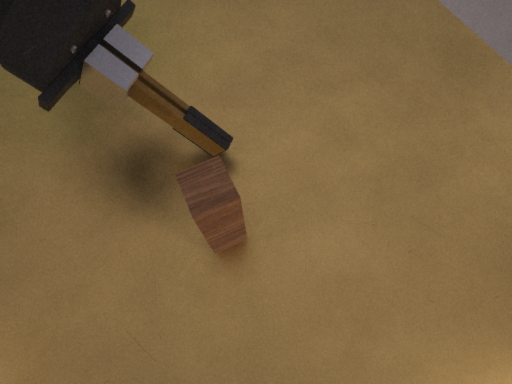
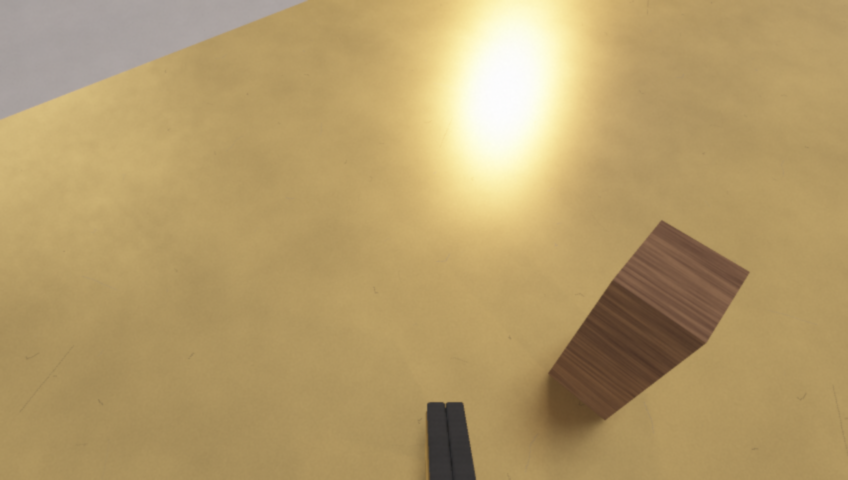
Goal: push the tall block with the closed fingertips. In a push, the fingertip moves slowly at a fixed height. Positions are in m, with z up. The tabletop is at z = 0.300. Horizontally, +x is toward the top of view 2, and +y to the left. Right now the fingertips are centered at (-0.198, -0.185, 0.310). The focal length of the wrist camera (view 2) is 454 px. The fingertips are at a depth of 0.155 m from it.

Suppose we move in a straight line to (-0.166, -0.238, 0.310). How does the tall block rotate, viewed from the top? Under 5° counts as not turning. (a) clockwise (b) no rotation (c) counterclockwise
a

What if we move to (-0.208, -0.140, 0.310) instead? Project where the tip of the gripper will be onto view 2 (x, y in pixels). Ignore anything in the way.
(307, 462)
